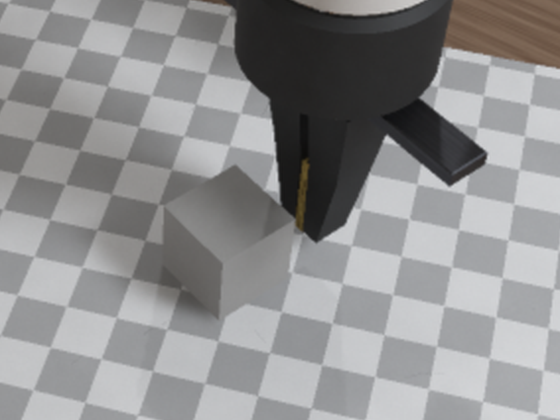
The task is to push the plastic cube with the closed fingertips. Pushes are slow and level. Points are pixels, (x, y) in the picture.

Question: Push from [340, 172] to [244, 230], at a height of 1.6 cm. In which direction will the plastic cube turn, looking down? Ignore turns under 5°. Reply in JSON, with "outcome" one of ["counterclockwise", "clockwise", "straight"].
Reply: {"outcome": "straight"}
